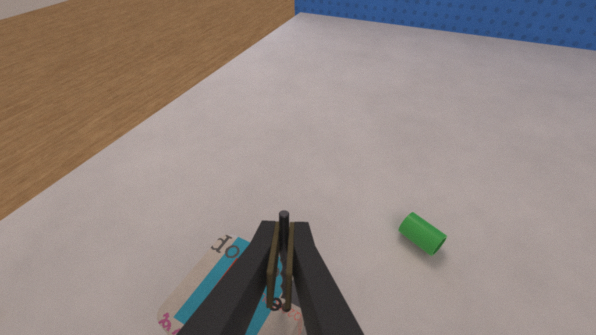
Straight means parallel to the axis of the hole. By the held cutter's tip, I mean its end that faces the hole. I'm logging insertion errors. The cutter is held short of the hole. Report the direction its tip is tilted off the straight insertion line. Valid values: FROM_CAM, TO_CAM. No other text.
TO_CAM
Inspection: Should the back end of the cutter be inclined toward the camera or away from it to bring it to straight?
The back end should be inclined 6° toward the camera.
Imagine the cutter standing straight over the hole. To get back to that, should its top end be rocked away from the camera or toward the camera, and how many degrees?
Toward the camera, 6 degrees.
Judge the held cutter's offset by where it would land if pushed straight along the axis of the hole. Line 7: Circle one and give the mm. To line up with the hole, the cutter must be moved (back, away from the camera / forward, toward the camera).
Forward, toward the camera, 2.3 mm
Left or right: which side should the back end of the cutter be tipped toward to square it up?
Left
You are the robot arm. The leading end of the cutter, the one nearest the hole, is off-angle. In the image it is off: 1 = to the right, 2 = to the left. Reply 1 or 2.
2
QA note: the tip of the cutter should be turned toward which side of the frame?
Right
